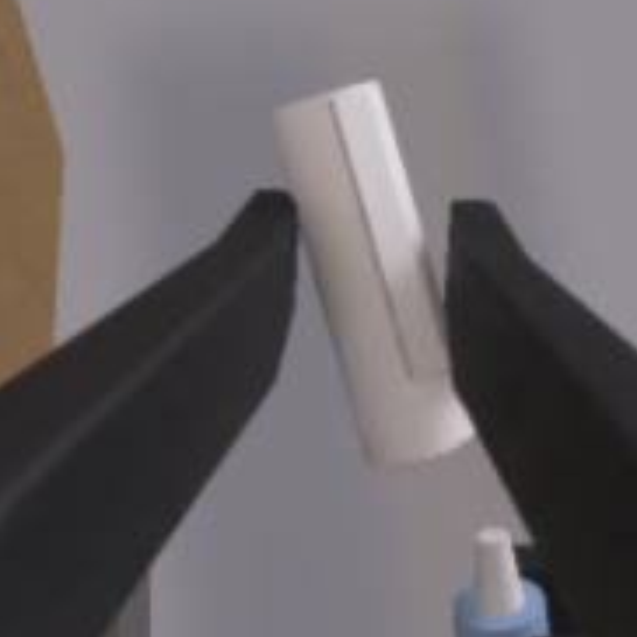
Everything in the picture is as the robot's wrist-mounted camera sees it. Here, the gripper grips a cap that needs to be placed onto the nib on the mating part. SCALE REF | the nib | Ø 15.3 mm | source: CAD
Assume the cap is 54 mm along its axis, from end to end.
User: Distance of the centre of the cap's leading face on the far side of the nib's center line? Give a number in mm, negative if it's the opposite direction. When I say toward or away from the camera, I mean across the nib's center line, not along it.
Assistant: 0.2
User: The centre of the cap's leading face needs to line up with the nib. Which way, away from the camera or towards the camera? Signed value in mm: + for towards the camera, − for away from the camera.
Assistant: 0.2
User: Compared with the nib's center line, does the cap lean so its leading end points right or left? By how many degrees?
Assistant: 12 degrees right
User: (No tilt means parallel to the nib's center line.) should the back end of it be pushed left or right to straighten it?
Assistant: right
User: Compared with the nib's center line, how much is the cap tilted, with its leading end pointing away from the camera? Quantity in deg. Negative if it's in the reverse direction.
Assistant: -7
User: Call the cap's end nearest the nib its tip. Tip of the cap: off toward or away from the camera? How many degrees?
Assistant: Toward, 7°
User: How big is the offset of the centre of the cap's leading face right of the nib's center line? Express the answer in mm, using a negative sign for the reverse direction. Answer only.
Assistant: -9.5
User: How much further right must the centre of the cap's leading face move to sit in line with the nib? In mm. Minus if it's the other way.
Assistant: 9.5
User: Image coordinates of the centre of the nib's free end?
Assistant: (493, 535)
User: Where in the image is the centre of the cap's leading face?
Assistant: (422, 443)
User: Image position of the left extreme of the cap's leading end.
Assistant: (366, 461)
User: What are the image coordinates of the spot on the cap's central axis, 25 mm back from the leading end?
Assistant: (375, 281)
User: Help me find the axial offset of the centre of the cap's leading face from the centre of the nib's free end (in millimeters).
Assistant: 14.9
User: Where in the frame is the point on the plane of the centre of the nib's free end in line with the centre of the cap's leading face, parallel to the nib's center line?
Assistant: (430, 540)
